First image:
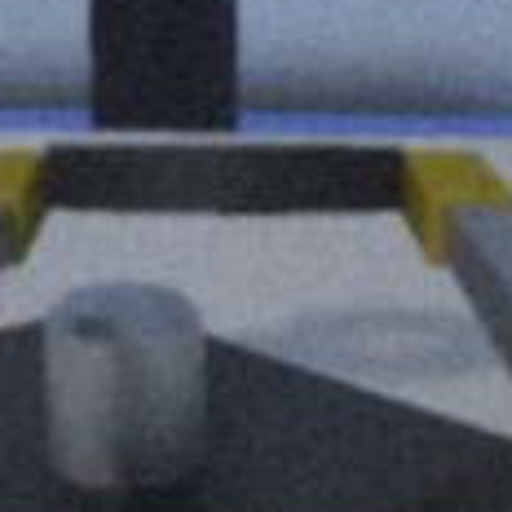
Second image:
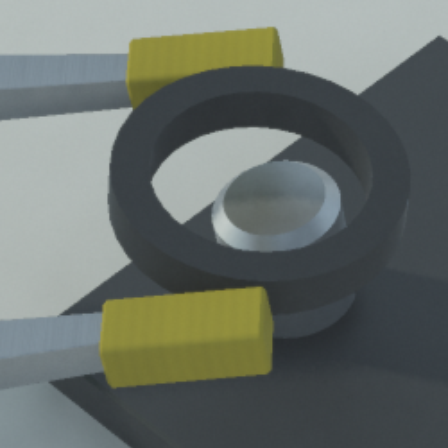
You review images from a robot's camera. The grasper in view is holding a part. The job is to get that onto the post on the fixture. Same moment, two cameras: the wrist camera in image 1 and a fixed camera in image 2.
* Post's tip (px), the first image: (122, 300)
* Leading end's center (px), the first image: (224, 209)
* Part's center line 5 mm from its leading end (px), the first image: (224, 167)
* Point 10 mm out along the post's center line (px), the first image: (121, 220)
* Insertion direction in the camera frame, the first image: [0.00, 0.99, 0.15]
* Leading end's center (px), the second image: (258, 205)
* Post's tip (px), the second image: (274, 197)
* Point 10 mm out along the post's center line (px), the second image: (264, 151)
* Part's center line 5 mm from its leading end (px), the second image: (260, 181)
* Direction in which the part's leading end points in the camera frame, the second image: [-0.19, 0.72, 0.67]
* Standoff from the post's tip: 11 mm
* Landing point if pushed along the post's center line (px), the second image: (270, 258)
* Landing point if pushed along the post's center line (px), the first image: (224, 300)

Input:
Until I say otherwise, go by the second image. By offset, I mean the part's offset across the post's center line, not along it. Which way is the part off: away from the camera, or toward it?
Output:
toward

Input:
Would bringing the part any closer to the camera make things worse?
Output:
Yes

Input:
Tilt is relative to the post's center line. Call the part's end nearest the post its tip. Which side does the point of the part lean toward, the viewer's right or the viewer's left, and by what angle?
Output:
The viewer's left, 12°

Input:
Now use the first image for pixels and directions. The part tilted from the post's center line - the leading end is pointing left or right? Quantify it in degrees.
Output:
Left, 1°
